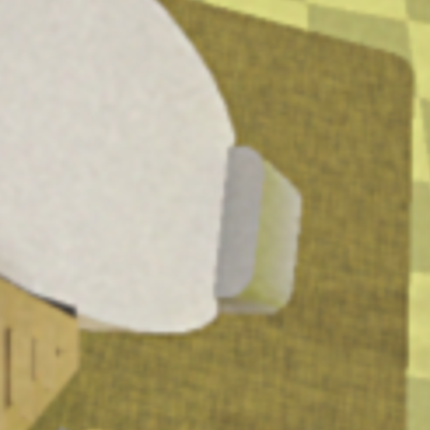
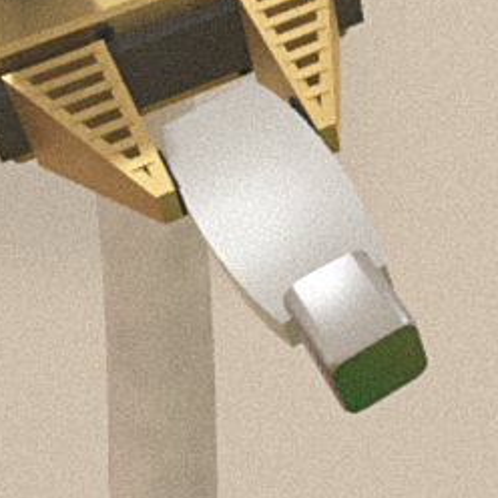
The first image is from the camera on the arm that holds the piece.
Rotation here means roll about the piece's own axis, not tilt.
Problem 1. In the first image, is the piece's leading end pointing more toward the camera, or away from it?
Away
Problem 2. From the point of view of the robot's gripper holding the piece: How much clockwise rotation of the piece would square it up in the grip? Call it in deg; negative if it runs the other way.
-6.7
